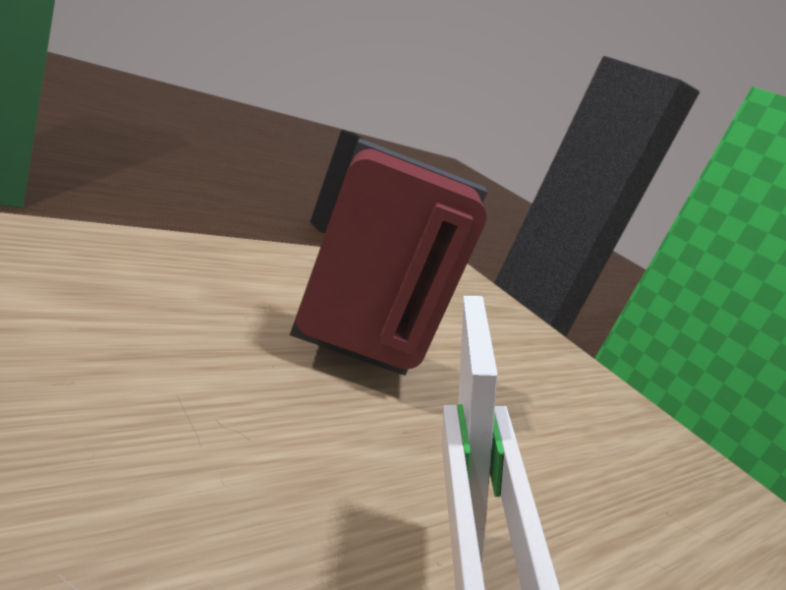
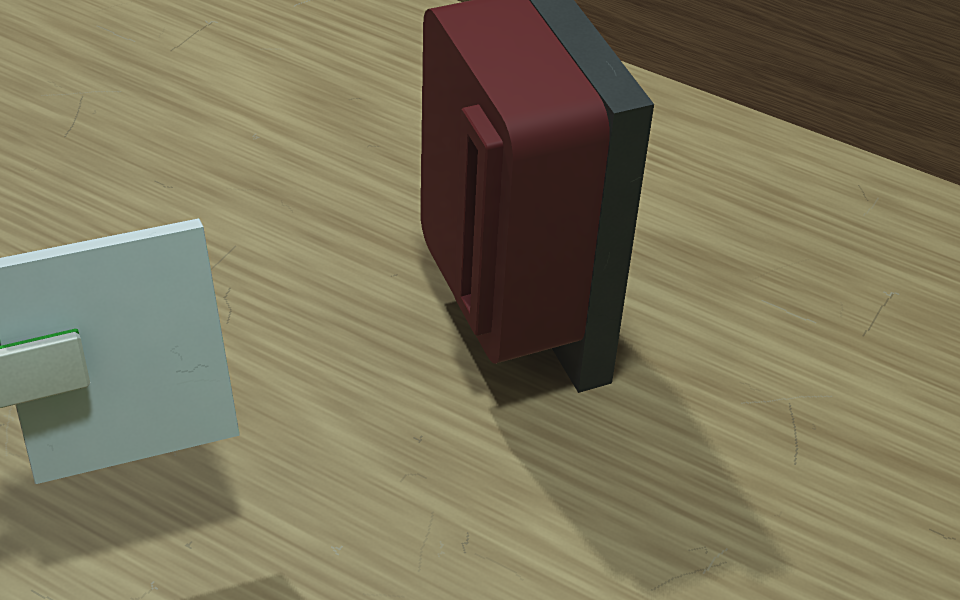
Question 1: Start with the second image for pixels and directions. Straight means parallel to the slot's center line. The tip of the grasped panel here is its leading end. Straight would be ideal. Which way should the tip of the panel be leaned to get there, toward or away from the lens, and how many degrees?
Away from the lens, 2°

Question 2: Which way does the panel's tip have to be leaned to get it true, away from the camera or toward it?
Away

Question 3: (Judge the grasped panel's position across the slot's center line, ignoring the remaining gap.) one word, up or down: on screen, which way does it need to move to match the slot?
up

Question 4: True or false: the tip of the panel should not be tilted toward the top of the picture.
False

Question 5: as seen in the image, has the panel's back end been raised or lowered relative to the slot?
it's been raised.

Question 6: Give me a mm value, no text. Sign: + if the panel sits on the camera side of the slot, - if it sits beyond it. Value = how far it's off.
8.8
